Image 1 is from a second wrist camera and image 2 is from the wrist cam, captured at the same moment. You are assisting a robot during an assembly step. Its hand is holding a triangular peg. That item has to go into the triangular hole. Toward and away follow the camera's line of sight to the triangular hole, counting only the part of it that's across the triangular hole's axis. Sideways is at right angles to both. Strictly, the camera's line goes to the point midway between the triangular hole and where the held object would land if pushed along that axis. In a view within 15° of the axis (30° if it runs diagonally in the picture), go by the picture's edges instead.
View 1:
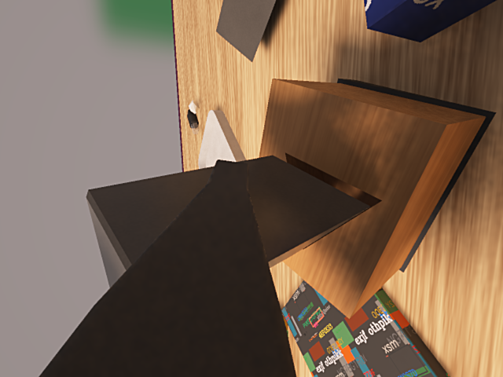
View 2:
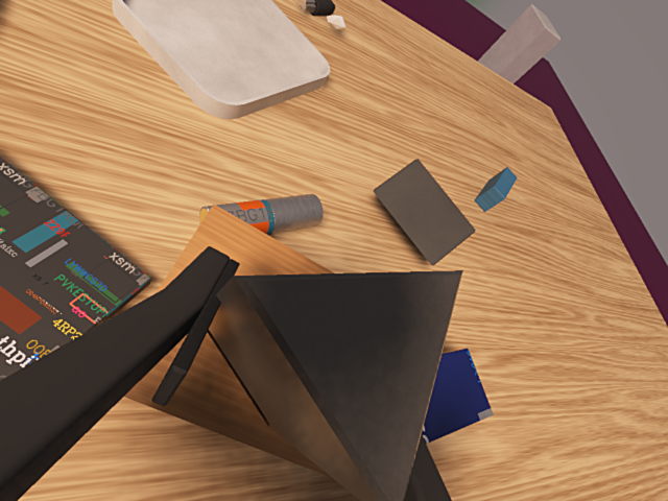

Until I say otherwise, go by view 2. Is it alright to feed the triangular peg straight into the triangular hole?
Yes. It's lined up and straight, so guide it straight in.

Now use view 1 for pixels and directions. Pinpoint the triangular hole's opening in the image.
x=318, y=201

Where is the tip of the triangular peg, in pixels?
x=307, y=205

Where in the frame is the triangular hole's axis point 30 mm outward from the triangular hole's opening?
x=263, y=223

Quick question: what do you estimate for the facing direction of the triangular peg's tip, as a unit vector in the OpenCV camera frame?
[0.75, -0.21, 0.63]

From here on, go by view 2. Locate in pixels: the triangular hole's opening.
x=264, y=347

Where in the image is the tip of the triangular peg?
x=269, y=348

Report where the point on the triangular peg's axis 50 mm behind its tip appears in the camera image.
x=331, y=349

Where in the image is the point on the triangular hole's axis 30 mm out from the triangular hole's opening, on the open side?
x=291, y=348

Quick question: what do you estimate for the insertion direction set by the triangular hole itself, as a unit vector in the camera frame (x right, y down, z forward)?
[-0.41, 0.24, 0.88]

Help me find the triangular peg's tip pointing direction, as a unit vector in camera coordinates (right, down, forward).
[-0.41, 0.24, 0.88]

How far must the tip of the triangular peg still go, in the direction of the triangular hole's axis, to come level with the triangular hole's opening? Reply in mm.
6.6 mm

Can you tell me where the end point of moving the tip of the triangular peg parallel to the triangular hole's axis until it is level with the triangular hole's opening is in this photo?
x=264, y=347

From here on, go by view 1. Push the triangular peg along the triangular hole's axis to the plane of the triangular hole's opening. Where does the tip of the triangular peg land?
x=318, y=201

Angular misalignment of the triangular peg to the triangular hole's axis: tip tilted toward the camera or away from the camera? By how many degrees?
0°
